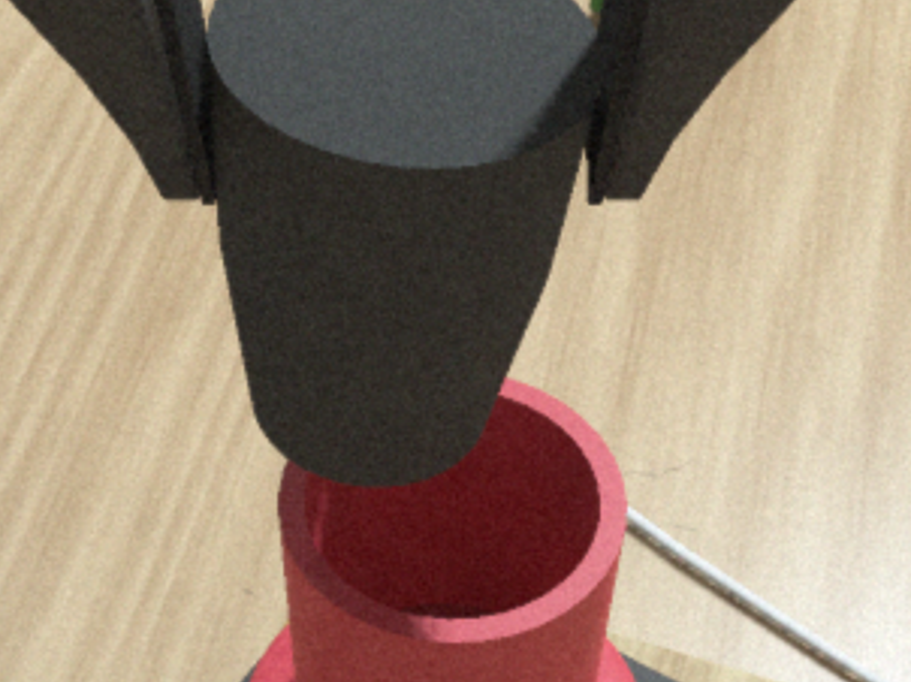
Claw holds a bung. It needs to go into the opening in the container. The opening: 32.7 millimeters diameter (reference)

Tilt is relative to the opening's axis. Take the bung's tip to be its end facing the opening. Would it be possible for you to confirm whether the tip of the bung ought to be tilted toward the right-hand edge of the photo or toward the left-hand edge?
It ought to be tilted toward the right-hand edge.

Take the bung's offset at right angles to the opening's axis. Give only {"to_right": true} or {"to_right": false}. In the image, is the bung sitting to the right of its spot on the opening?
{"to_right": false}

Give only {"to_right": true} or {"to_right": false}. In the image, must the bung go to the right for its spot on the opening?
{"to_right": true}

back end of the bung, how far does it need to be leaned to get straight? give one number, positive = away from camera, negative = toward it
-2°

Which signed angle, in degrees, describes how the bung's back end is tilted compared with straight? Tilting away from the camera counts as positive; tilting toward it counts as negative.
+2°

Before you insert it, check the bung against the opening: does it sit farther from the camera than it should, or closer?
Farther

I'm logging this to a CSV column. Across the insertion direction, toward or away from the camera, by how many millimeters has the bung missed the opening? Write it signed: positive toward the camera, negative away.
-4.5

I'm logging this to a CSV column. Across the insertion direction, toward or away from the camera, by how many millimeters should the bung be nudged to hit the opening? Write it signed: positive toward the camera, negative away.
4.5
